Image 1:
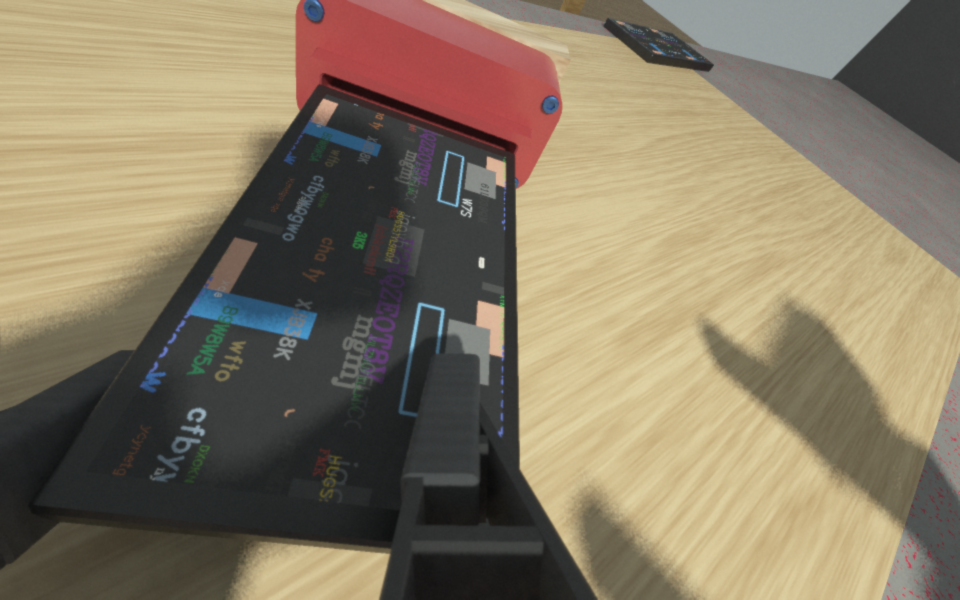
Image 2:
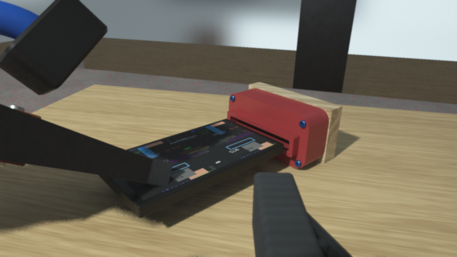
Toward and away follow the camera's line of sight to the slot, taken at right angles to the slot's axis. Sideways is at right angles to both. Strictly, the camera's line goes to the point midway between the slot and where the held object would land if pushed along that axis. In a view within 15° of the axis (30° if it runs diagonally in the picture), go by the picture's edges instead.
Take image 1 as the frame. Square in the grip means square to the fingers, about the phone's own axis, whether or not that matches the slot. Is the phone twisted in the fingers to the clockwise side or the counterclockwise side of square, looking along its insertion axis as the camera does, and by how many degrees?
the clockwise side, 19 degrees

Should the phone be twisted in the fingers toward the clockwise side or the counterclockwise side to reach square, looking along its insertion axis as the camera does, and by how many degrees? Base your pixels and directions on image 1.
the counterclockwise side, 19 degrees
